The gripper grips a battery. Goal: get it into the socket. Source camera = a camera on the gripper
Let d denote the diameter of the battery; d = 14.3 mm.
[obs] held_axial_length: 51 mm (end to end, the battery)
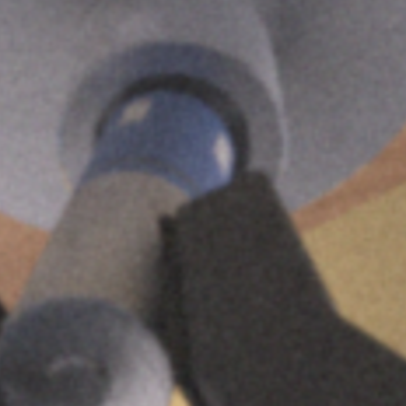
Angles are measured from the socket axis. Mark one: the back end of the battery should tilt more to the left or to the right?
right

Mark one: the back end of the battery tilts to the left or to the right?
left

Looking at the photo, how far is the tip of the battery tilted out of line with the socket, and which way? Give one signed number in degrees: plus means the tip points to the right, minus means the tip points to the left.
7°
